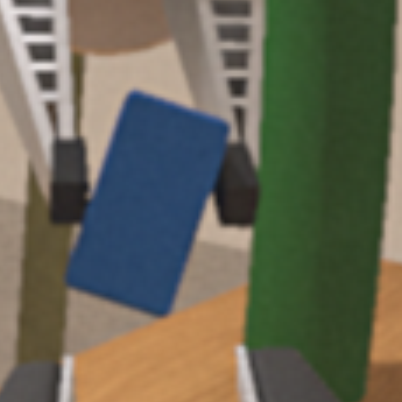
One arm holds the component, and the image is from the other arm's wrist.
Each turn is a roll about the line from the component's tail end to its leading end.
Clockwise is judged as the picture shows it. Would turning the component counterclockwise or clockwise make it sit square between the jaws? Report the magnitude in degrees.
18° counterclockwise
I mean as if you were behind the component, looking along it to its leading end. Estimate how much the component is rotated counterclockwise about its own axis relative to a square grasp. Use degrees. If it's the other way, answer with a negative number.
18
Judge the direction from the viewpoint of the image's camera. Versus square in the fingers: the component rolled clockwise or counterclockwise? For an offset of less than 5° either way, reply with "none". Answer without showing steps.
clockwise
